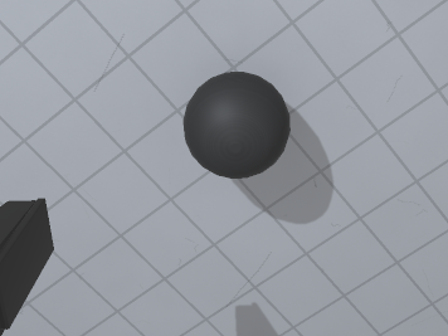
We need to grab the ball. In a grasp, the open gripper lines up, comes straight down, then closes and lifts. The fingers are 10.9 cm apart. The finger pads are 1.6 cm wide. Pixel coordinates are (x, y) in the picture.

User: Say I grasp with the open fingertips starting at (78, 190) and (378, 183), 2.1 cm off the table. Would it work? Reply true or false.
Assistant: false
